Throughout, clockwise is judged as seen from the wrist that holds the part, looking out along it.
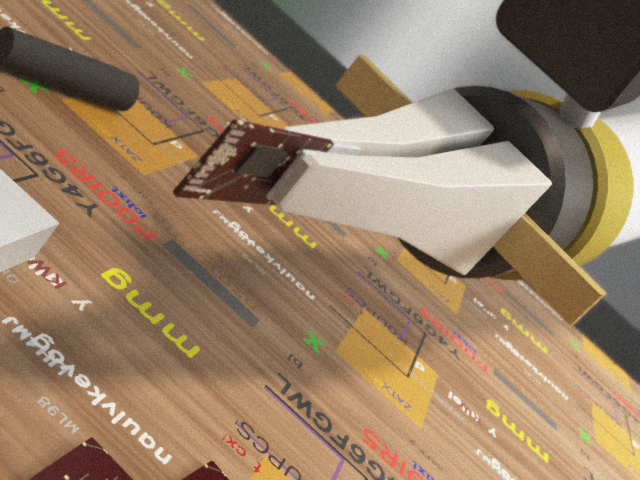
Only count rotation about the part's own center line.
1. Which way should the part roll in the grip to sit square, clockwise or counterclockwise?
clockwise
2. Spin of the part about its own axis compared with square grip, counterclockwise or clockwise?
counterclockwise
